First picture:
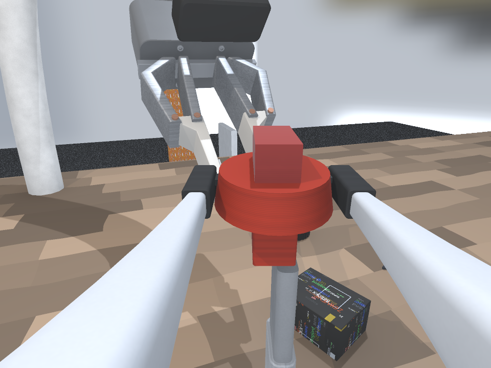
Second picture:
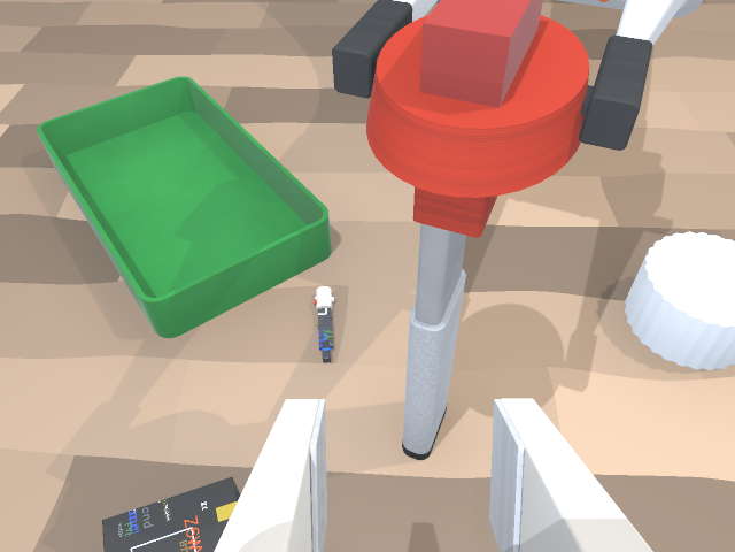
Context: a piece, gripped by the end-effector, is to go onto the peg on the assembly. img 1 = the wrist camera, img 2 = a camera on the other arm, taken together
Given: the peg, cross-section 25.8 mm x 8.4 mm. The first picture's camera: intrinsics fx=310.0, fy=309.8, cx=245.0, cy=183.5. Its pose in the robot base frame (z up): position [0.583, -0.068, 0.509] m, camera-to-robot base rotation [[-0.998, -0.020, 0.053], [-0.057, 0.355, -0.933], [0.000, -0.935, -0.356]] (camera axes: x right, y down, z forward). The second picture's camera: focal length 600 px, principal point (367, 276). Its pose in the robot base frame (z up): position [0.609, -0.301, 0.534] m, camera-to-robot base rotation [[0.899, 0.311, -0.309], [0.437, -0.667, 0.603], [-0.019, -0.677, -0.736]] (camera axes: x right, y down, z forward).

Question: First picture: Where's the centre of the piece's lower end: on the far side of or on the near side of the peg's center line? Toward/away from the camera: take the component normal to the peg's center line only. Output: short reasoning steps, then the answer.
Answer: The first picture: leading end at (271, 242), peg at (284, 253)
The second picture: leading end at (465, 187), peg at (451, 175)
Let g be the gap along the axis, d the offset away from the first picture's camera, and s the offset to the right in the first picture
s ≈ -6.0 mm
In the first picture it looks 4.1 mm out along the axis: 0.84 g + 0.55 d + 0.01 s = 4.1
In the second picture it looks -2.6 mm out along the axis: 0.79 g - 0.57 d + 0.21 s = -2.6
Solving: g = 1.8 mm, d = 4.8 mm
So: Far side

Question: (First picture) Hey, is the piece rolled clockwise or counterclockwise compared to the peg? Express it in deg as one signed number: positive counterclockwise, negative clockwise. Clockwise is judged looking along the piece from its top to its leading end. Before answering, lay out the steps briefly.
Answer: Across its leading end, its midline runs from (251, 242) to (290, 242)
Matched to the peg, that would run from (251, 242) to (290, 242)
So it's rolled about 0°
So: 0

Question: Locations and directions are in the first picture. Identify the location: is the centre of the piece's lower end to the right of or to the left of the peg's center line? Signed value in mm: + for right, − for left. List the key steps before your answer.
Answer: Leading end at (271, 242), peg at (284, 253)
Gap along the axis ≈ 1.8 mm
Pushed straight on, it lands at (270, 246)
Its miss has a component of 14.2 px left
Scale that way ≈ 2.35 px/mm
Offset = 14.2 / 2.35 = 6.0 mm
So: -6.0

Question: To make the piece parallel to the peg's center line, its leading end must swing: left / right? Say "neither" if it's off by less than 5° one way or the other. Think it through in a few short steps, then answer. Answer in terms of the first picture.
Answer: Leading end at (271, 242)
30 mm back along its center line: (273, 177)
If it were straight, that would be at (273, 177)
The difference has a component of 0.0 px right
At about 2.51 px/mm, that's 0.0 / 2.51 = 0.0 mm
Its top leans asin(0.0 / 30) = 0° that way
So: neither
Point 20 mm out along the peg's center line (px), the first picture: (287, 210)
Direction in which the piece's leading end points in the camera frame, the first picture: [0.00, 0.93, 0.36]
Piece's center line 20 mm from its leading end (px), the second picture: (474, 117)
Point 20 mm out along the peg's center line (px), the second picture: (458, 107)
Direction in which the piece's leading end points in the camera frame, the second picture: [0.02, 0.68, 0.74]
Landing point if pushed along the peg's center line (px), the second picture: (465, 193)
